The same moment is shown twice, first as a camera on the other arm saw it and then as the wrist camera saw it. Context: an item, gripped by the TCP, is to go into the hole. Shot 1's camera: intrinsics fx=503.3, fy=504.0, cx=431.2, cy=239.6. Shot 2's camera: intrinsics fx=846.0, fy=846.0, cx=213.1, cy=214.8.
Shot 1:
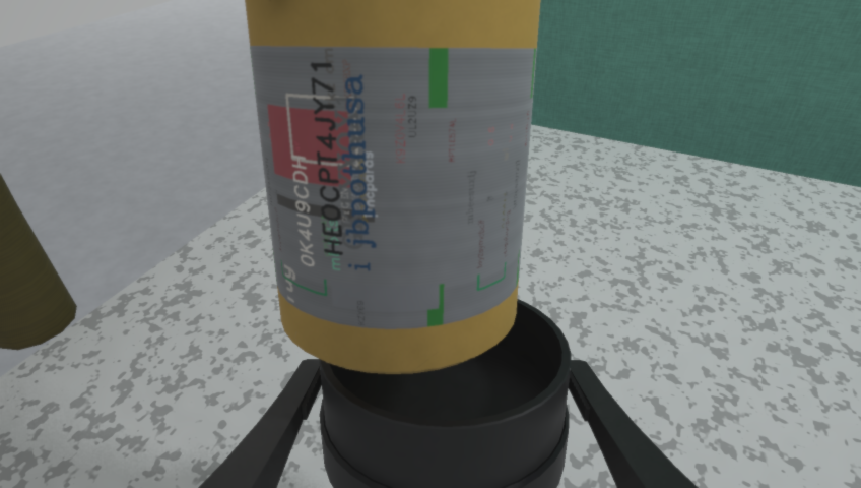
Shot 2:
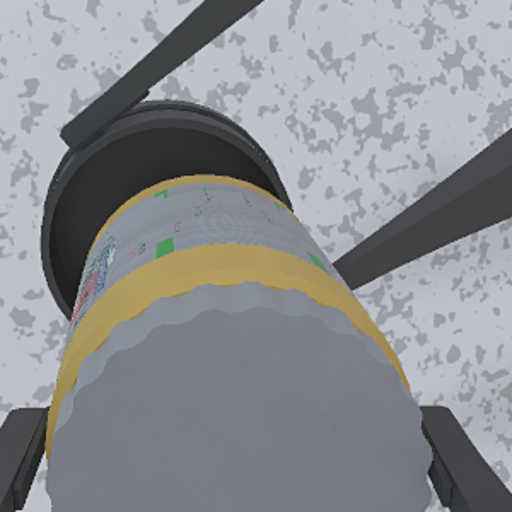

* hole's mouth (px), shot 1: [444, 339]
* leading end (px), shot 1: [400, 309]
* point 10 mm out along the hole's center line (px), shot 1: [444, 308]
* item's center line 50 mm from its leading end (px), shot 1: [397, 125]
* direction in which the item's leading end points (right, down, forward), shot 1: [-0.01, 0.93, 0.36]
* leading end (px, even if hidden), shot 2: [202, 290]
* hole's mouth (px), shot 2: [170, 246]
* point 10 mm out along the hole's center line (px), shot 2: [172, 257]
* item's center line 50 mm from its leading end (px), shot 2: [217, 367]
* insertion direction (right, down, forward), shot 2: [-0.09, -0.23, 0.97]
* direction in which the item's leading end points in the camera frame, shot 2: [-0.08, -0.23, 0.97]
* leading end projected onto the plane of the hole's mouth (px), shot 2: [199, 278]
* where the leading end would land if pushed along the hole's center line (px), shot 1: [401, 340]
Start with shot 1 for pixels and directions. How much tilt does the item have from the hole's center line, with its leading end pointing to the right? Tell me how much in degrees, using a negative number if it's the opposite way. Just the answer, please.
-1
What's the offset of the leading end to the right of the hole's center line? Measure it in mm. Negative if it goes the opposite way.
-12
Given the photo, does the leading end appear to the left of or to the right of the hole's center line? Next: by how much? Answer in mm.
left, 12 mm
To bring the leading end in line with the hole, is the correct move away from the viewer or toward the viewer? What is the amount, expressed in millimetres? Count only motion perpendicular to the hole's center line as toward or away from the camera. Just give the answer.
0 mm
